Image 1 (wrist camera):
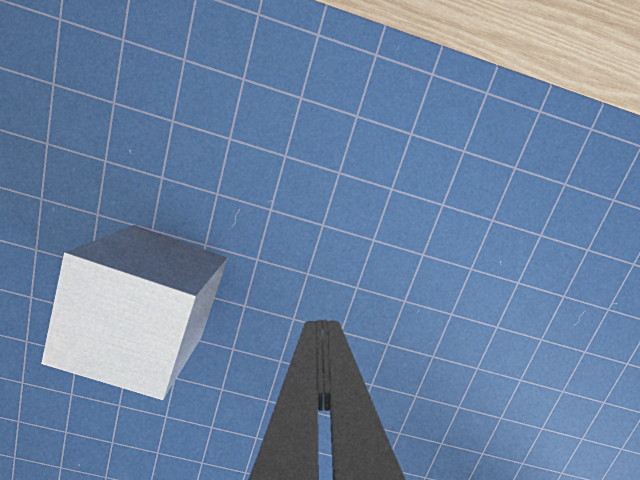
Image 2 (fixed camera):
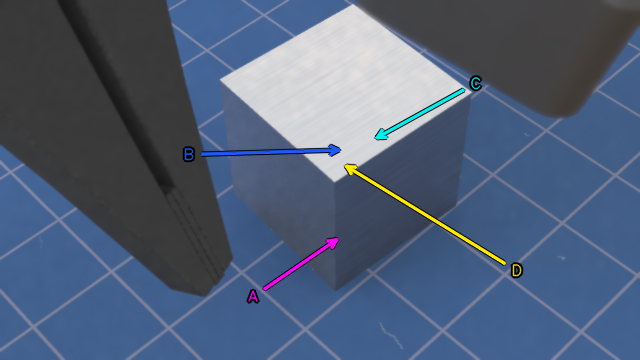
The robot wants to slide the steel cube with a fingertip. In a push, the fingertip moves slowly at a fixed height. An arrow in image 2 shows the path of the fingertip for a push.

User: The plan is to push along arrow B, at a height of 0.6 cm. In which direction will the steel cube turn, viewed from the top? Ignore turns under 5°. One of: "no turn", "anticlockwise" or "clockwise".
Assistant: clockwise
